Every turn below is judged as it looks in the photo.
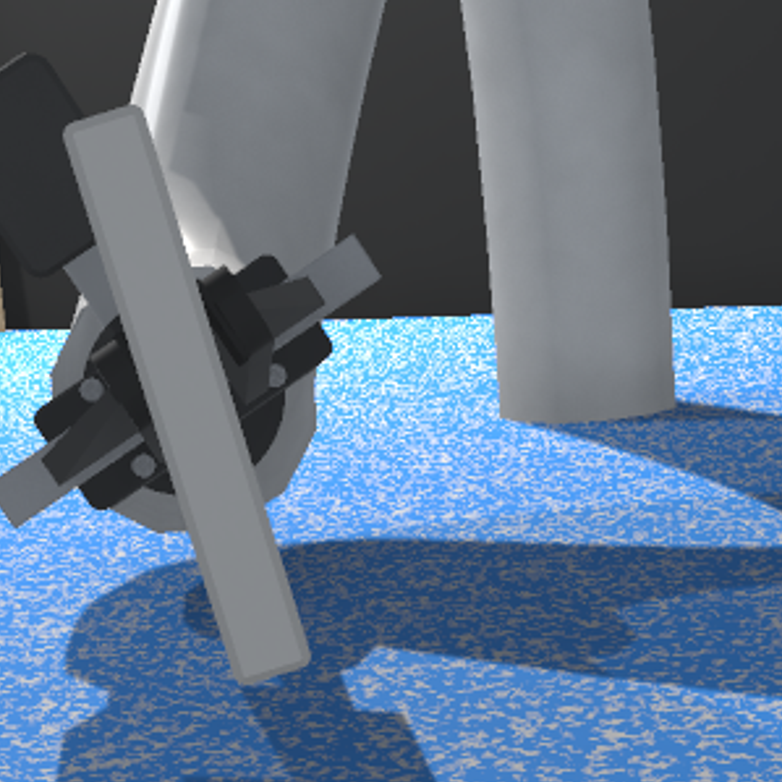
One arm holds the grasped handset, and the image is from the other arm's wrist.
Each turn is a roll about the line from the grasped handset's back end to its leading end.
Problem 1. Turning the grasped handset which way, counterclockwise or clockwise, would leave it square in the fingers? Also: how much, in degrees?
17° counterclockwise
